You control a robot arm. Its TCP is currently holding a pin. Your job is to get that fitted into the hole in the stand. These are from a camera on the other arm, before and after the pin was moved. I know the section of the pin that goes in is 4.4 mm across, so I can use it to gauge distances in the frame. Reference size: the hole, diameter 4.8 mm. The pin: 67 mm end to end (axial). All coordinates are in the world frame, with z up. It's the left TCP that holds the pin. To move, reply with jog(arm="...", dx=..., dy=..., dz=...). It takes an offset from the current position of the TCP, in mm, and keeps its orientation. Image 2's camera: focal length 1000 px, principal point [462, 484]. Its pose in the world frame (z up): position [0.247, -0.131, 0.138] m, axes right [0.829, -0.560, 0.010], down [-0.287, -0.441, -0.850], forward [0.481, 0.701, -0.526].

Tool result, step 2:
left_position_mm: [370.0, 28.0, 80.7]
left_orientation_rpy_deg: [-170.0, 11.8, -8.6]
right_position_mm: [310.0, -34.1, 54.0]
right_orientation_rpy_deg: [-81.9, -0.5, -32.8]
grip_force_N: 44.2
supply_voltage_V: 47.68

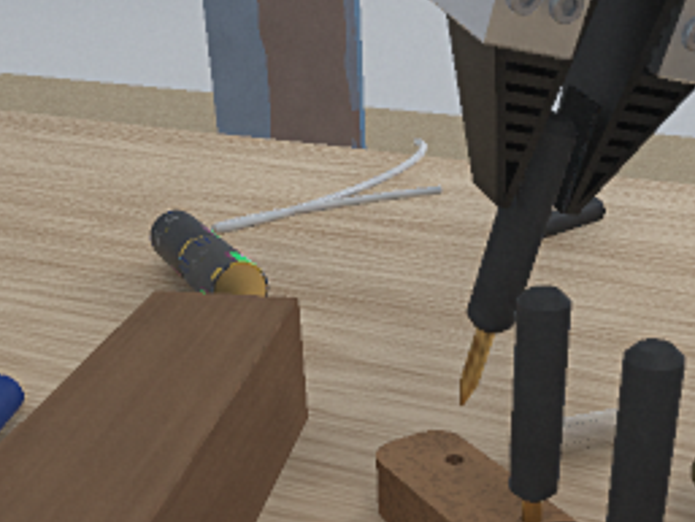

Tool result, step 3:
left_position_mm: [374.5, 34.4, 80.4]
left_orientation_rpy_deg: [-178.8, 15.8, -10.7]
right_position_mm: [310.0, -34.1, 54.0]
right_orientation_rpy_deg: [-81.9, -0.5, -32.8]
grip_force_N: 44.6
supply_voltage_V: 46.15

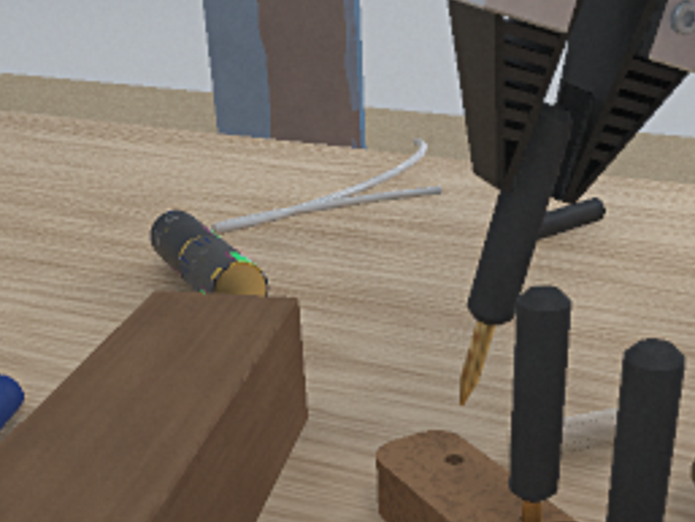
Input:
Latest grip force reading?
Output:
44.6 N
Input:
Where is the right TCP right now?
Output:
[310.0, -34.1, 54.0]
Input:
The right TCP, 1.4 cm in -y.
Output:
jog(arm="right", dx=0.0, dy=-14.0, dz=0.0)
